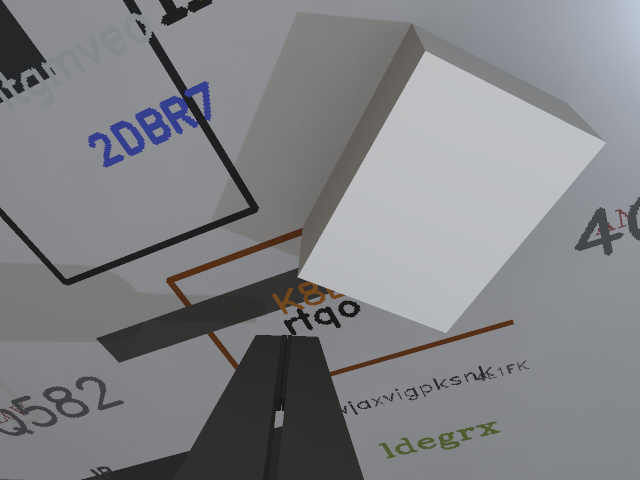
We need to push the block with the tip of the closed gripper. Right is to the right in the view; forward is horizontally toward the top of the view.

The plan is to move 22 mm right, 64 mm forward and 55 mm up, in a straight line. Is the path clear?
Yes.
